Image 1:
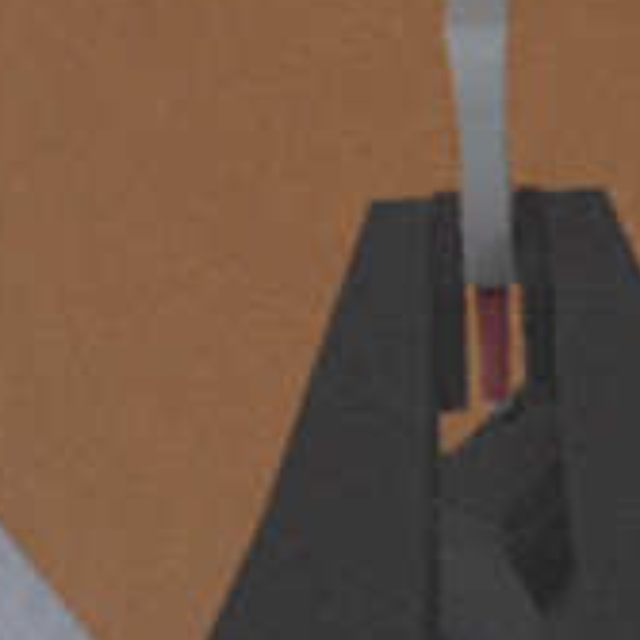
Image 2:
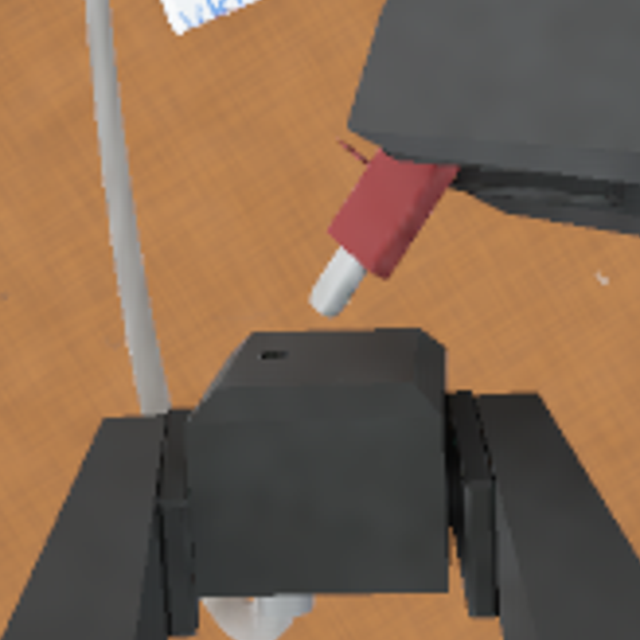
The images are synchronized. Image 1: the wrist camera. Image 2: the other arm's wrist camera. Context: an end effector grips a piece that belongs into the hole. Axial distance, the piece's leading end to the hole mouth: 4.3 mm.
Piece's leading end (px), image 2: (320, 310)
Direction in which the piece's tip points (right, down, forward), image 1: [0.04, 0.77, 0.63]
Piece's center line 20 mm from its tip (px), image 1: (490, 259)

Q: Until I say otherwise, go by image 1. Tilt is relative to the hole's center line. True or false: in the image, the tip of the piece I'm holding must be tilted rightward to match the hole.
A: True

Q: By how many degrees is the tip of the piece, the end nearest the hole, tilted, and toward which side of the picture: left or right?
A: 16° to the left
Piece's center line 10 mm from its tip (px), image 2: (385, 210)
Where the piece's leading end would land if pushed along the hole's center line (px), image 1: (519, 438)
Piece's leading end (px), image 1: (498, 402)

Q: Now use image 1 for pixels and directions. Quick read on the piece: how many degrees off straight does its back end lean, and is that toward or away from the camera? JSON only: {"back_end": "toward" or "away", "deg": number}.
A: {"back_end": "toward", "deg": 31}

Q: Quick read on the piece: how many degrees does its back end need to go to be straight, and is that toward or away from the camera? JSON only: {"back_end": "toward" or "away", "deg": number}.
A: {"back_end": "away", "deg": 31}
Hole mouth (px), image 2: (274, 354)

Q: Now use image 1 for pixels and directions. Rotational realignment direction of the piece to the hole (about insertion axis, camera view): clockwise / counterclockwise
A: clockwise

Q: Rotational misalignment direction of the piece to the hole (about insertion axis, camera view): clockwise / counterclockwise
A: counterclockwise
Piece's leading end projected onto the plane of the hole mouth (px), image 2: (322, 361)

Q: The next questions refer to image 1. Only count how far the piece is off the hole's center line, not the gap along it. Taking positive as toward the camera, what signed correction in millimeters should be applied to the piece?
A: -5.5 mm

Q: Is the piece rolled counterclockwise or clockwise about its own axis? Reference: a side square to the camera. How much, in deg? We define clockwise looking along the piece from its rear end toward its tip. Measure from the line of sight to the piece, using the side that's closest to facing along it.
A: Unclear from this view: somewhere between 33° clockwise and 14° counterclockwise. I'd look again from closer, or from another side.
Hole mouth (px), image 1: (515, 411)

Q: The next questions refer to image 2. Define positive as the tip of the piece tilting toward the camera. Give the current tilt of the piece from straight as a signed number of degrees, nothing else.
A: -4
